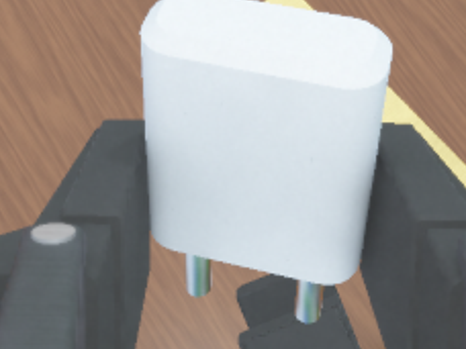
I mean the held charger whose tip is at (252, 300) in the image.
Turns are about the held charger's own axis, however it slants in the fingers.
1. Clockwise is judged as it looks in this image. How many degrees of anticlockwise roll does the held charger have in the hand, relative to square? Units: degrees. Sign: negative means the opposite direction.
-15
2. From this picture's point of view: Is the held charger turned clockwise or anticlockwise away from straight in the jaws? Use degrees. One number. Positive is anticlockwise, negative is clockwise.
-15
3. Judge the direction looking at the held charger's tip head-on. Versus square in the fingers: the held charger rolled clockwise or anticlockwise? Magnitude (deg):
Anticlockwise, 15°
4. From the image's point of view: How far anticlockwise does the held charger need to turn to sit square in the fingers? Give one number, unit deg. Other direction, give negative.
15
